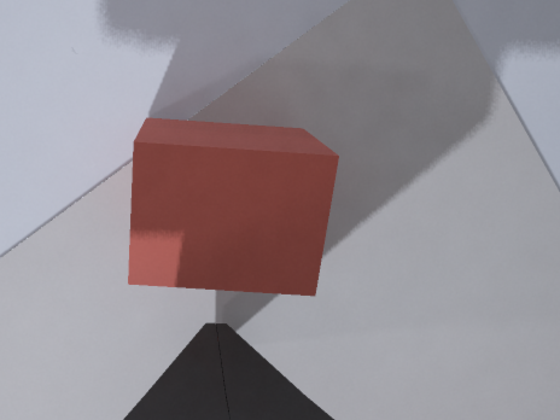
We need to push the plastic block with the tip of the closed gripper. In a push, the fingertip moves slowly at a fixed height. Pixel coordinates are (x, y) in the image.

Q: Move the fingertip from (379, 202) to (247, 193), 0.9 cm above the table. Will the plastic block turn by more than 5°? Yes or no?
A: No
